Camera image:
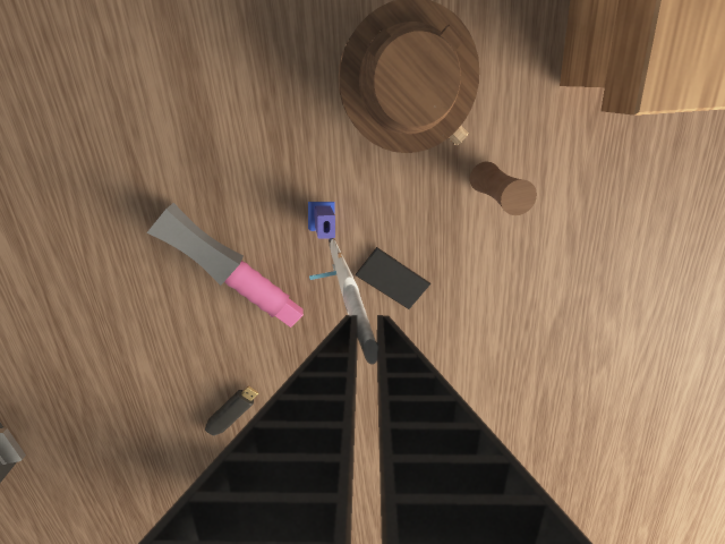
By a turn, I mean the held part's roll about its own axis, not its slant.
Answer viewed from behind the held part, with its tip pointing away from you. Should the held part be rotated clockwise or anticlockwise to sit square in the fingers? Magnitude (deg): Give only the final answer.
7° clockwise
